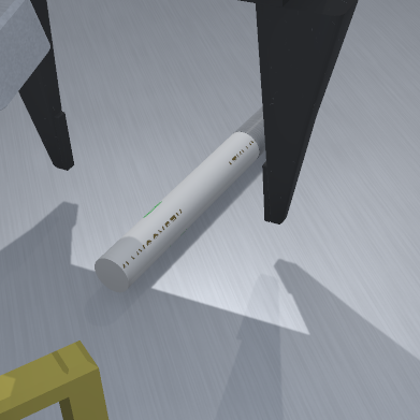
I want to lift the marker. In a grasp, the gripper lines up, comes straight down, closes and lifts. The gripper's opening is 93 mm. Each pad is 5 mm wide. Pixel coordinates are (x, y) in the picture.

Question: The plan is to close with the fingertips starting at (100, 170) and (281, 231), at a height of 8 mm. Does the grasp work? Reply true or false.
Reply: true
